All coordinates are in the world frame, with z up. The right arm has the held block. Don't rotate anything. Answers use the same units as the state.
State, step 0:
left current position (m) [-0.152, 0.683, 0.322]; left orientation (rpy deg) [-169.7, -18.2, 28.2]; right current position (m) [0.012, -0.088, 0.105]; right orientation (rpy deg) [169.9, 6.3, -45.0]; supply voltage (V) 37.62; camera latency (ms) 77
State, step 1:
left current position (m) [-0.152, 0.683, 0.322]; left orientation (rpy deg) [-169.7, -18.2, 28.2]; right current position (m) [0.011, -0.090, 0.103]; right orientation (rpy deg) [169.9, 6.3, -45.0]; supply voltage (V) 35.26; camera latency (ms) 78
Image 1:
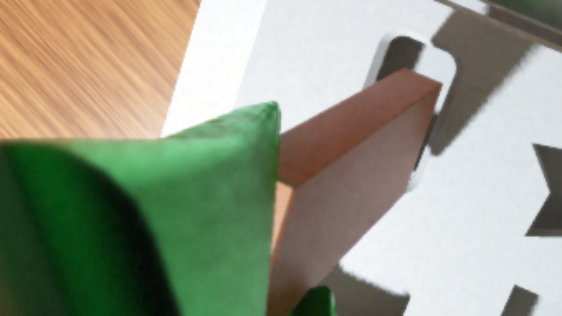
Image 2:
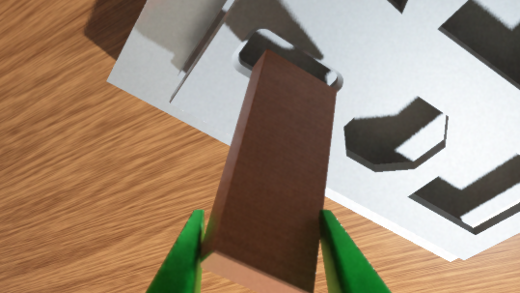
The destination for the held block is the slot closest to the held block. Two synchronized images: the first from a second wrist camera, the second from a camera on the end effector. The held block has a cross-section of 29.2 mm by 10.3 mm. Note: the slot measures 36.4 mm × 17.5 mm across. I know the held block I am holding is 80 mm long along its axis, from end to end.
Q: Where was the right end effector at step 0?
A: [0.012, -0.088, 0.105]
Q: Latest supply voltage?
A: 35.26 V
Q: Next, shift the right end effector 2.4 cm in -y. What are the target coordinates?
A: [0.011, -0.114, 0.103]
